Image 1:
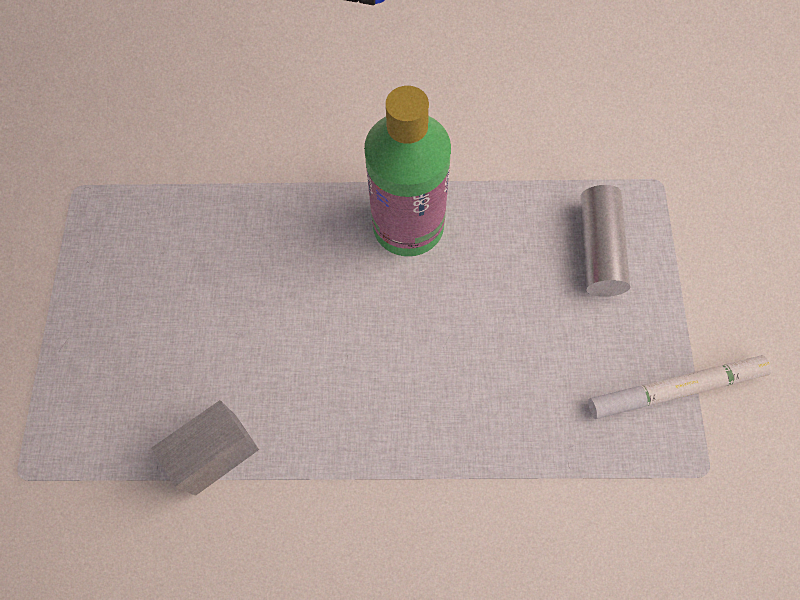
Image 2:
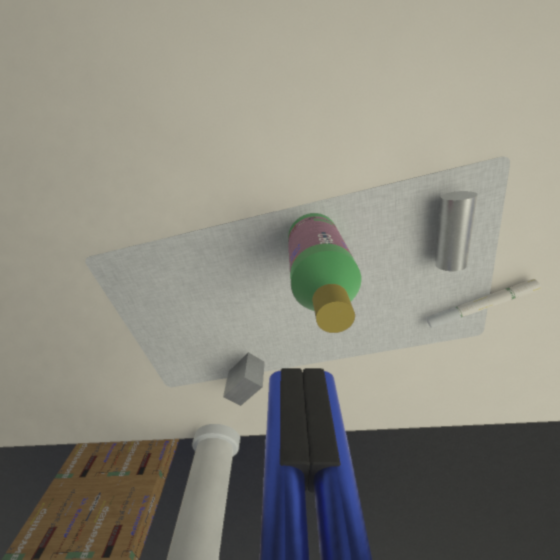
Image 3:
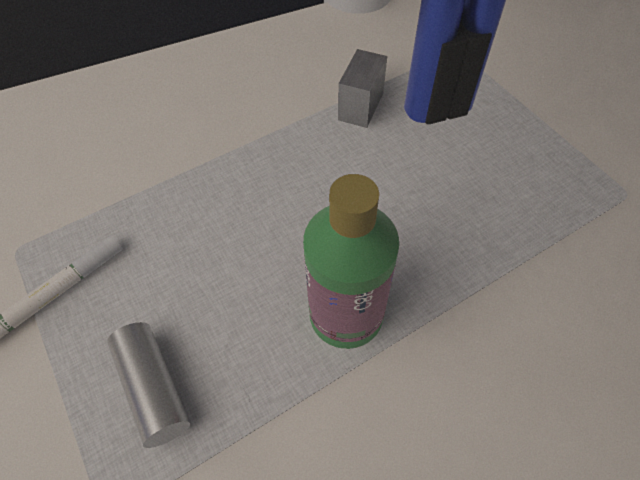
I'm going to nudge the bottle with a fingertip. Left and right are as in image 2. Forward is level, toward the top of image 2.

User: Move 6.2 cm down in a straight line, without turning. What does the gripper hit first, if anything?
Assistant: Nothing
